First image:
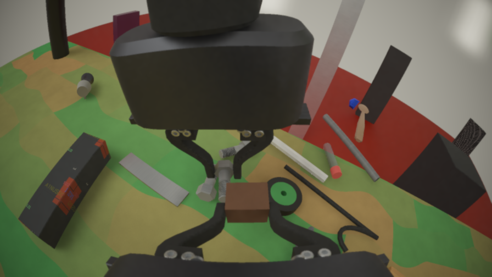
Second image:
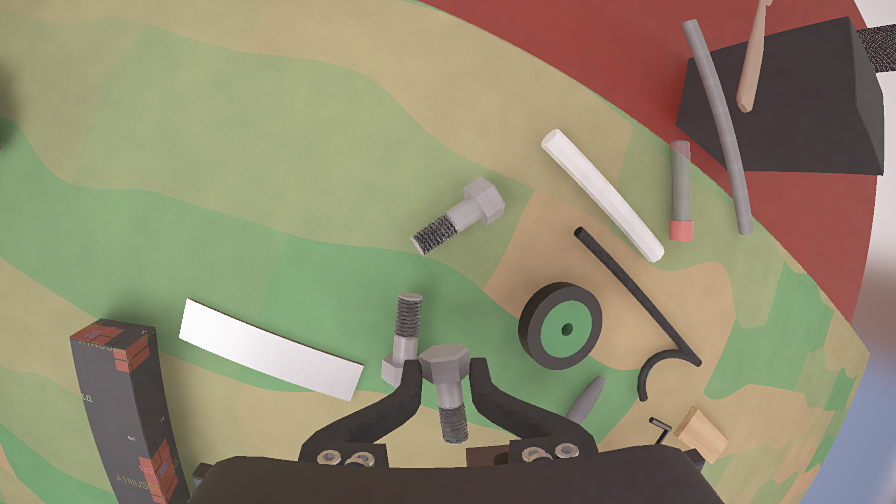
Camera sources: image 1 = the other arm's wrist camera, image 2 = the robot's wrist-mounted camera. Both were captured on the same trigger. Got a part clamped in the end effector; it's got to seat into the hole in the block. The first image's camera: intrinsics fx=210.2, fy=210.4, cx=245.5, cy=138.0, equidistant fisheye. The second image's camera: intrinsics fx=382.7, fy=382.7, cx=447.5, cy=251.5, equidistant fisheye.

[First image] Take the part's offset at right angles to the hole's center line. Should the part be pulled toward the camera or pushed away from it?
pulled

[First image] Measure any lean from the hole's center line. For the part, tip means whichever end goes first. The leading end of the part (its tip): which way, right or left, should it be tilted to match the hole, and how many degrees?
Left, 4°

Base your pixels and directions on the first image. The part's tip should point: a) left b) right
a

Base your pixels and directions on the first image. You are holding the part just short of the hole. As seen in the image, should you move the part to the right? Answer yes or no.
Yes

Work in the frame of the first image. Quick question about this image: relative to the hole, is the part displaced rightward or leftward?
It's displaced leftward.

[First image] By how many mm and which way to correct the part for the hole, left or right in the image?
16.6 mm right

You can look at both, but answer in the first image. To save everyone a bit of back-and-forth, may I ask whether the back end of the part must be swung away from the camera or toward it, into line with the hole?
Toward

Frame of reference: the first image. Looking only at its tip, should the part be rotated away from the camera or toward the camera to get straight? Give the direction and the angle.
Away from the camera, 5°

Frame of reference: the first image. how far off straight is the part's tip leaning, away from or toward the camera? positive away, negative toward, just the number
-5°
